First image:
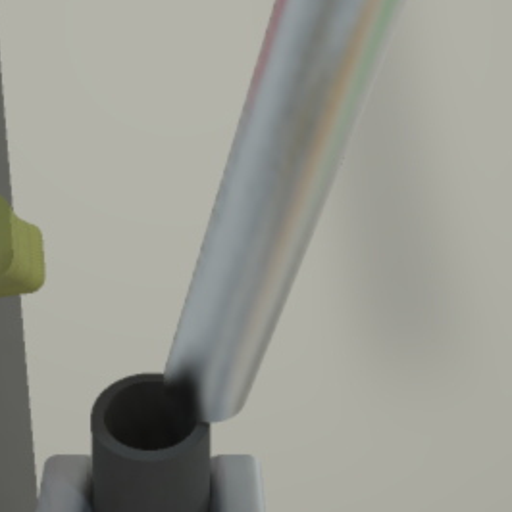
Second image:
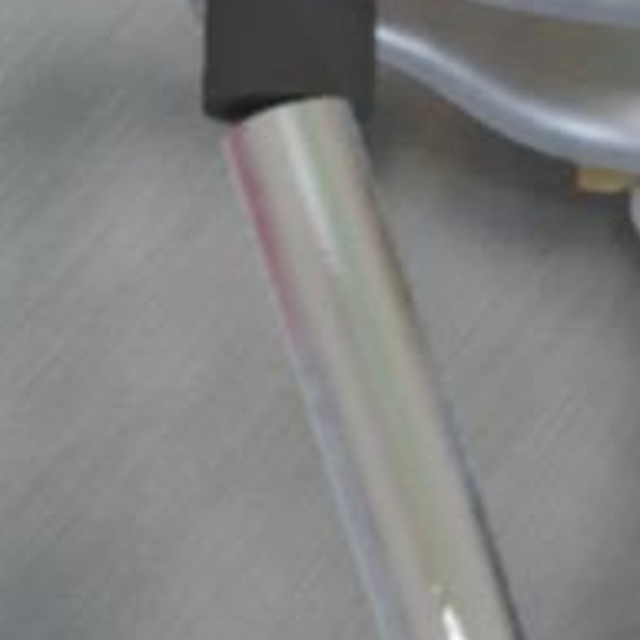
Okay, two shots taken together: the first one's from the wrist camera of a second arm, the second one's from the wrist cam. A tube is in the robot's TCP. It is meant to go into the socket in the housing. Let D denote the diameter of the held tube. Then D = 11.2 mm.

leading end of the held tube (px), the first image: (206, 381)
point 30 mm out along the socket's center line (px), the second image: (283, 449)
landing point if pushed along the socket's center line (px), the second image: (287, 94)
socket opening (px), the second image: (289, 113)
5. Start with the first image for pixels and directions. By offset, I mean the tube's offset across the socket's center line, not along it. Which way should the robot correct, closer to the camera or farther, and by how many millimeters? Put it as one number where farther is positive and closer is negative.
-2.9 mm
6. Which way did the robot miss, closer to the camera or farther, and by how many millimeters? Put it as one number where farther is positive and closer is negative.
+2.9 mm
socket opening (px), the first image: (150, 414)
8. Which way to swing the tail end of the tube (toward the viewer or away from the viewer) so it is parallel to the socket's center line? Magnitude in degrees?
away, 16°
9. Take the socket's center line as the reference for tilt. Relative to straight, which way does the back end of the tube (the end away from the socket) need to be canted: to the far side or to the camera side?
Far side
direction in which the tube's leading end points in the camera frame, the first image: [-0.18, 0.78, 0.60]
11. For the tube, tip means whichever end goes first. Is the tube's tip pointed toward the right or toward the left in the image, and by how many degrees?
Toward the left, 10°
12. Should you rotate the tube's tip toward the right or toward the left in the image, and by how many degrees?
Toward the right, 10°
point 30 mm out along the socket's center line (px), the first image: (149, 211)
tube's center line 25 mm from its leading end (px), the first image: (249, 258)
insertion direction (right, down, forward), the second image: [-0.02, -0.99, 0.17]
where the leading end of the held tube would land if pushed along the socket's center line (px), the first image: (205, 398)
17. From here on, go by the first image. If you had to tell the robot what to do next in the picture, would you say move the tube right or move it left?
I'd say move it left.
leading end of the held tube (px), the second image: (286, 124)
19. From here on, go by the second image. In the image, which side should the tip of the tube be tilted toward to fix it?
Right
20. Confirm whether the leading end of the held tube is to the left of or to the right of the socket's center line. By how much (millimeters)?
left, 0.2 mm
